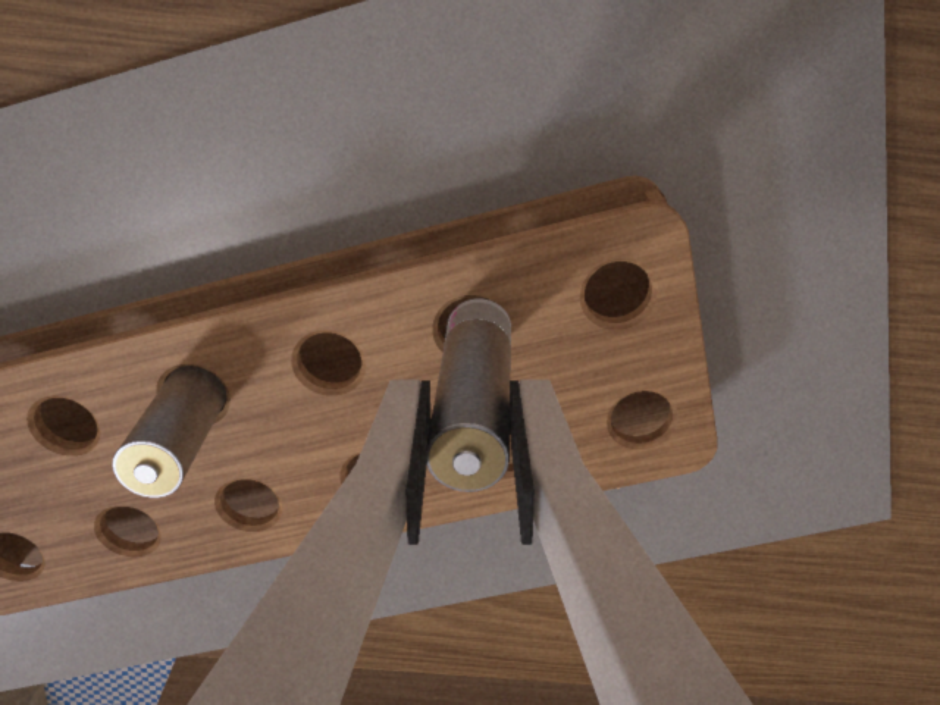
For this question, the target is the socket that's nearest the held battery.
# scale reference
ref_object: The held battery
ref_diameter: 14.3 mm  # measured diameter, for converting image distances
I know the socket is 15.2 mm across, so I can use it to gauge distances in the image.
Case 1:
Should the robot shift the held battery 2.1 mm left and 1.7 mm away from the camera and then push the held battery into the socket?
Not yet. Swing the held battery's rear end 3 deg right, pivoting on its tip. Then make that move, and guide it straight in.
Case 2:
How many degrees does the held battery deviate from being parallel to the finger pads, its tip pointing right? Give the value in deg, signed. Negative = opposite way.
3
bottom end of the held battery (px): (479, 326)
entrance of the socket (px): (470, 330)
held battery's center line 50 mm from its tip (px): (467, 459)
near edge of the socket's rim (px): (470, 299)
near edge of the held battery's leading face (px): (479, 298)
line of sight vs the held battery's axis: 27 deg
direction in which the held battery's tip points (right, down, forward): [0.05, -0.48, 0.88]
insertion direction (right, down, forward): [0.00, -0.47, 0.88]
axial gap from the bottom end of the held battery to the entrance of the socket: 1.8 mm
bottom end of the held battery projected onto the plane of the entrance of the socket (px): (479, 323)
